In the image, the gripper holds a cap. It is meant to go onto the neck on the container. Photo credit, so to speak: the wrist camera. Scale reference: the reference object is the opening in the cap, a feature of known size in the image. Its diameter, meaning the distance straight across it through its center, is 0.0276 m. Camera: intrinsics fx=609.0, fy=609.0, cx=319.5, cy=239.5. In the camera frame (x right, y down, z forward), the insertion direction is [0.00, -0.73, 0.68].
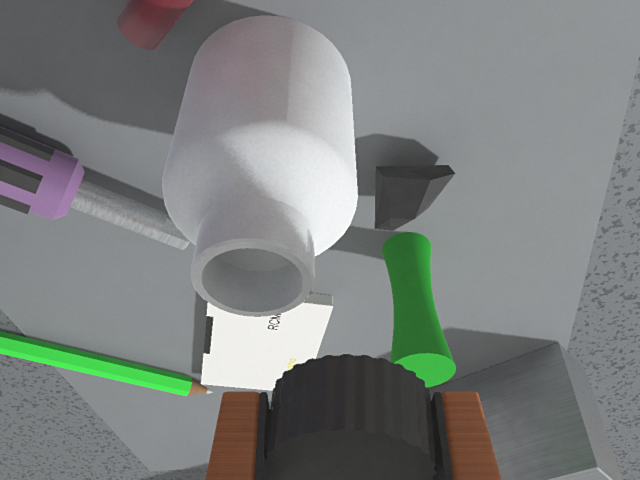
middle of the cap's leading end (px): x=351, y=399
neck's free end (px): x=252, y=282
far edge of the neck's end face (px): x=255, y=316
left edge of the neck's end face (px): x=193, y=280
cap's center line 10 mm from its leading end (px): x=349, y=447
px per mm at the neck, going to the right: 4.8
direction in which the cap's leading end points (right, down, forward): [0.06, -0.71, 0.71]

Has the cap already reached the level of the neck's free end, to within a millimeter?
no
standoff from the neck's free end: 21.7 mm
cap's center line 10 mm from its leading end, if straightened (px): x=352, y=448
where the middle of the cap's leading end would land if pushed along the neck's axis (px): x=347, y=310

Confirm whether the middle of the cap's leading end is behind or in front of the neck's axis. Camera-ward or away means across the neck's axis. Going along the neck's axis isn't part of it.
behind

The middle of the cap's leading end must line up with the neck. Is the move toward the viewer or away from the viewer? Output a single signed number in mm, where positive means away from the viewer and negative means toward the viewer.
-9.2

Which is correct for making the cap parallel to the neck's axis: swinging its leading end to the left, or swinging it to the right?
left

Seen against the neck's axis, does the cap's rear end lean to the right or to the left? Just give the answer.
left

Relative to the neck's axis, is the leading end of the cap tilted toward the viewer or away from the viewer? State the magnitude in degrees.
away, 2 degrees
